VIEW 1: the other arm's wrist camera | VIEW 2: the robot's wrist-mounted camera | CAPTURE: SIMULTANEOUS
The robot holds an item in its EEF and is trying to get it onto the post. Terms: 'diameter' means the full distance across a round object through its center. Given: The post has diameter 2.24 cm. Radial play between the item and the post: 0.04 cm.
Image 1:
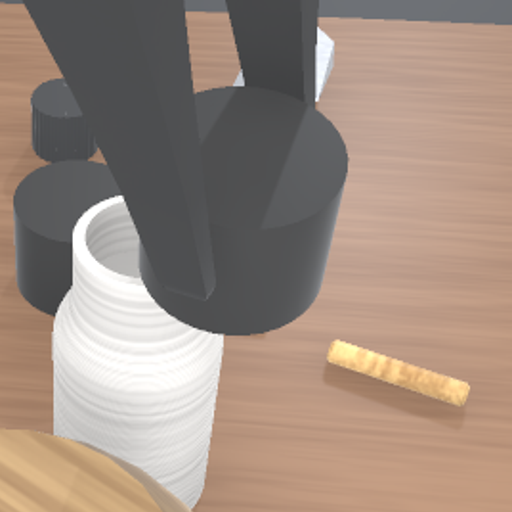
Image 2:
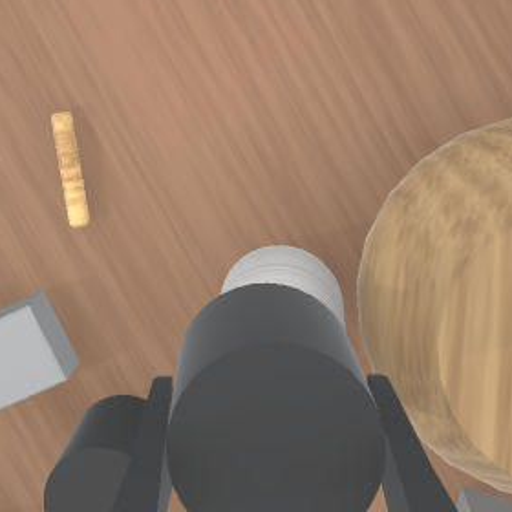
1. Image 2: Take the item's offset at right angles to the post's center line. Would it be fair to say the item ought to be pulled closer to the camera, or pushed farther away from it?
pushed
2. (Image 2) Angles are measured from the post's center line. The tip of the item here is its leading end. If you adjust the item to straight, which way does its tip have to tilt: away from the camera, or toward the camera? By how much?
Toward the camera, 3 degrees
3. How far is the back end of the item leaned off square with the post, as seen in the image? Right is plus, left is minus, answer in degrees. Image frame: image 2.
6°
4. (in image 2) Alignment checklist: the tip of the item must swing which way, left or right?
right
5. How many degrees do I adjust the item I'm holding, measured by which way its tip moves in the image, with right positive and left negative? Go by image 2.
6°
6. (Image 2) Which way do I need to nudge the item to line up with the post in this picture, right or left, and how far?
Right, 2 mm
